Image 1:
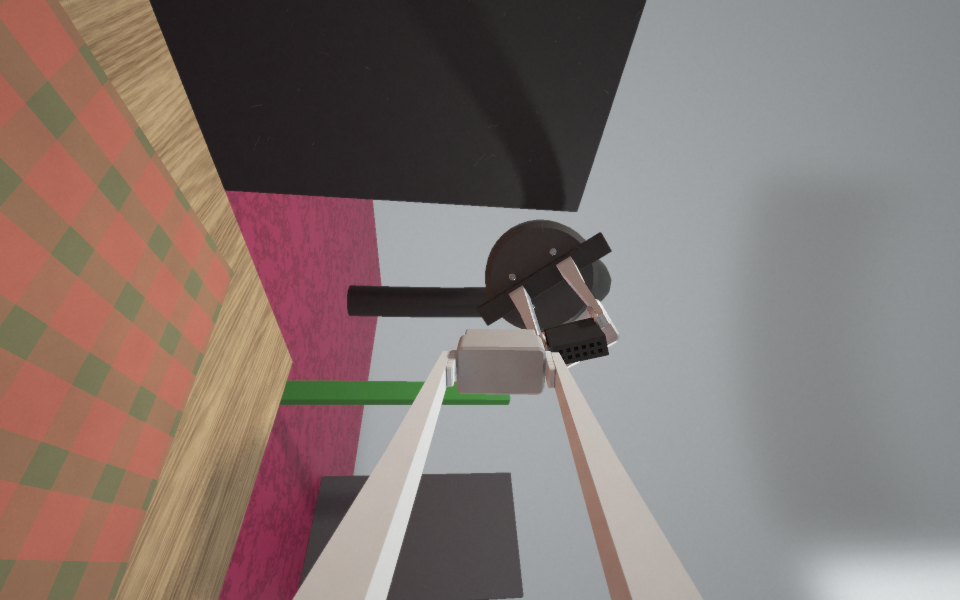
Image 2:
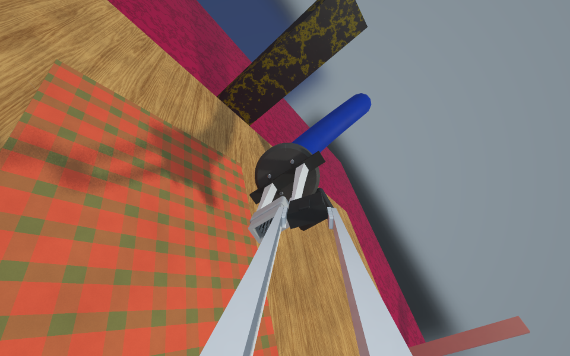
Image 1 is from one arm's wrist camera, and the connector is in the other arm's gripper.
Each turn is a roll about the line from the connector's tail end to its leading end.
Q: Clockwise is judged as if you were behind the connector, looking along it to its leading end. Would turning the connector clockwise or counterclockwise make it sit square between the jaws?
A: clockwise
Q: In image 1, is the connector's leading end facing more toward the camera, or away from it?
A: toward
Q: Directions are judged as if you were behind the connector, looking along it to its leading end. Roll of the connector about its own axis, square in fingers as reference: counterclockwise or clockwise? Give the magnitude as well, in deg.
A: 19 degrees counterclockwise
